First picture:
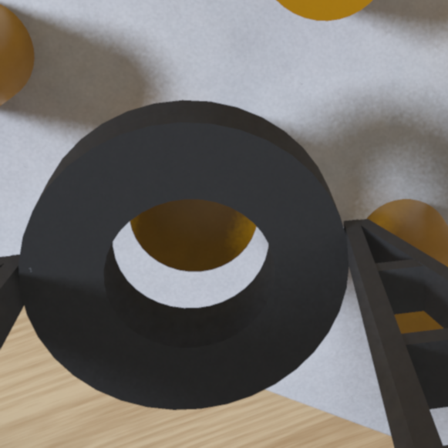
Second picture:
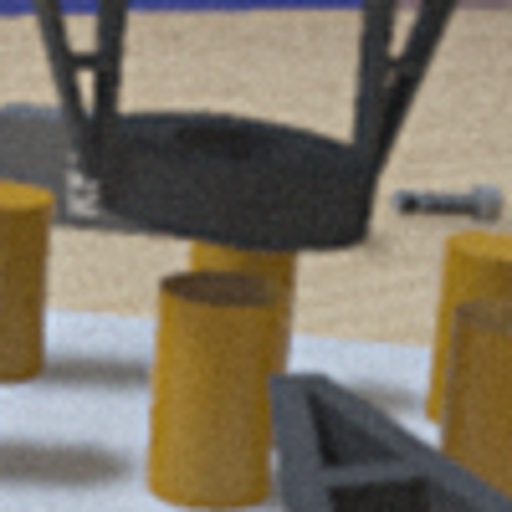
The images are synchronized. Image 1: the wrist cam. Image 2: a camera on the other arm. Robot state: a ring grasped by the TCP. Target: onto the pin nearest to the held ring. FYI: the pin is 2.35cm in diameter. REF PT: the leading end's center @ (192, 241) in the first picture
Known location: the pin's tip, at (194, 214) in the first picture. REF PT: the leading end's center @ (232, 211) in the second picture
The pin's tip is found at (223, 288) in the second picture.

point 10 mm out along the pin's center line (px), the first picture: (189, 235)
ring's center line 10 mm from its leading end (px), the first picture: (191, 268)
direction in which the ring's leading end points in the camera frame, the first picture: [-0.20, -0.35, 0.92]
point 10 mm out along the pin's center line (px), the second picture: (227, 234)
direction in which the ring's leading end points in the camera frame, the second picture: [-0.18, 0.95, 0.26]
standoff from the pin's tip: 14.0 mm
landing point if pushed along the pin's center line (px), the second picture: (226, 287)
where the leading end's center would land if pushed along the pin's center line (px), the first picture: (198, 211)
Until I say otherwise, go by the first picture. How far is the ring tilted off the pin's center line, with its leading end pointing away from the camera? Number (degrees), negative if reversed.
-2
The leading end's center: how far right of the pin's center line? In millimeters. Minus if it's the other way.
0.6
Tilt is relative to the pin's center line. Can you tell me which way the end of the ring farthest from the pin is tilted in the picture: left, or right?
Right
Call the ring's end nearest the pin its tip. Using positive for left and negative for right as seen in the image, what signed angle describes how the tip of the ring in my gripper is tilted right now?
4°
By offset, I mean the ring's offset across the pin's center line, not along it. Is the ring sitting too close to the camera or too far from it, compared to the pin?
Too close
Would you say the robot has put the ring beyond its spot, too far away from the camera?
No
